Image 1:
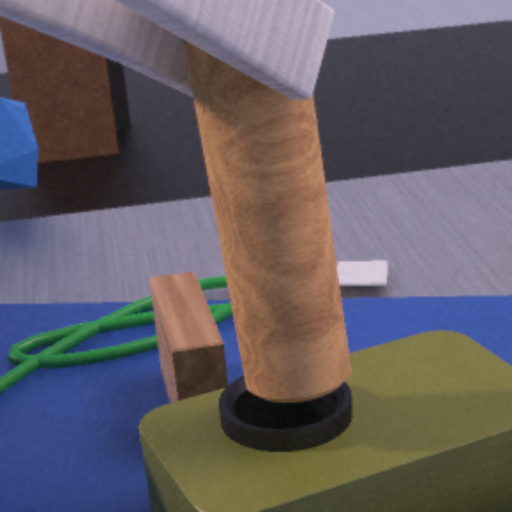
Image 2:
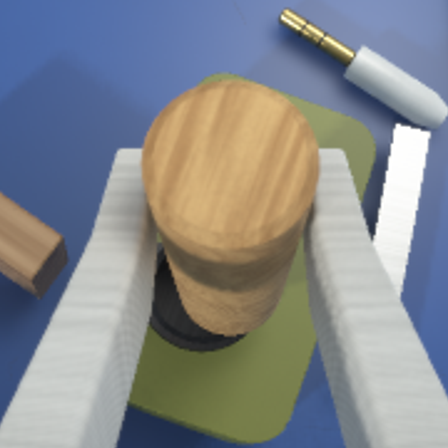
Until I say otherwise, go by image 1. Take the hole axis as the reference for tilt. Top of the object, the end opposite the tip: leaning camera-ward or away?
Away
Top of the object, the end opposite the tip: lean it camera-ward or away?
Camera-ward
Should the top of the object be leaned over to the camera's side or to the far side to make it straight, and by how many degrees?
To the camera's side, 5 degrees.
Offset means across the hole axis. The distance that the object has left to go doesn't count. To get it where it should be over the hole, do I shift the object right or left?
left
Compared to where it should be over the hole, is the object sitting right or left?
right
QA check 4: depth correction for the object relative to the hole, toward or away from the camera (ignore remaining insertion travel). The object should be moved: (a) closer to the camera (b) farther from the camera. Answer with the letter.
b
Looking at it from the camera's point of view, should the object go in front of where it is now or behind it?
behind
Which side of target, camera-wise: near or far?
Near.
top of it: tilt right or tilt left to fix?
right
